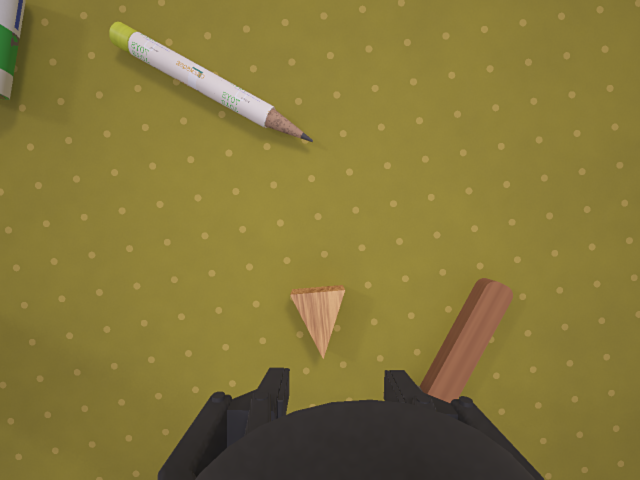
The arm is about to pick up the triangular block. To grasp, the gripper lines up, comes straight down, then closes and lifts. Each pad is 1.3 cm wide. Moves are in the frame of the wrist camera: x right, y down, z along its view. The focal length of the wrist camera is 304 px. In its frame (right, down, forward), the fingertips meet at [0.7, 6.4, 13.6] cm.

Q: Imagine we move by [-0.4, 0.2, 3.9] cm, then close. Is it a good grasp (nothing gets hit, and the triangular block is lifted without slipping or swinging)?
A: No

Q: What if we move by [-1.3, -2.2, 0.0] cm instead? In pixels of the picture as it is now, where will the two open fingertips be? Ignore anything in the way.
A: [260, 333] and [354, 335]

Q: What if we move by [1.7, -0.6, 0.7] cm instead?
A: [328, 362] and [417, 364]
